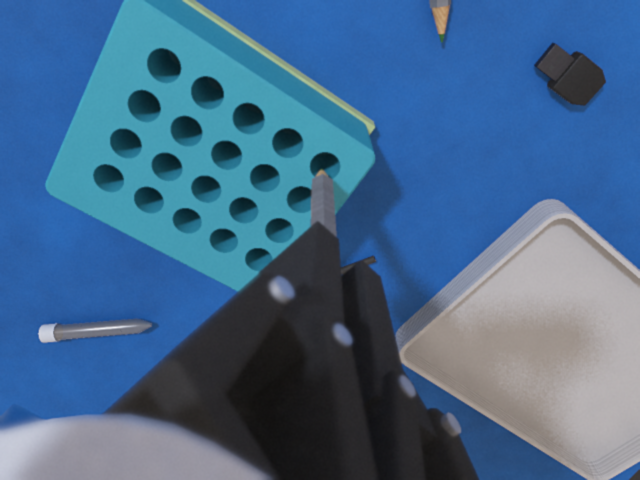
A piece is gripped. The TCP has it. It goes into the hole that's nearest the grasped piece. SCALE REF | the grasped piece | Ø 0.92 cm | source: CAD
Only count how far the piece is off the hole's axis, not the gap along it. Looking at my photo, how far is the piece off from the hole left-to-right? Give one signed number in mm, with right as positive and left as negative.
-1.4 mm
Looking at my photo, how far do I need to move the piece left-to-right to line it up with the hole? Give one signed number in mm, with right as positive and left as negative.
+1.4 mm
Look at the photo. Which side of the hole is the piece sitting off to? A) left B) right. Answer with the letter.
A
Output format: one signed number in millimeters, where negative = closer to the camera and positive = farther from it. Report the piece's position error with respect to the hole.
0.9
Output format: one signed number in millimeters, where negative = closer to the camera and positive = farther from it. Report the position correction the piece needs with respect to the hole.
-0.9
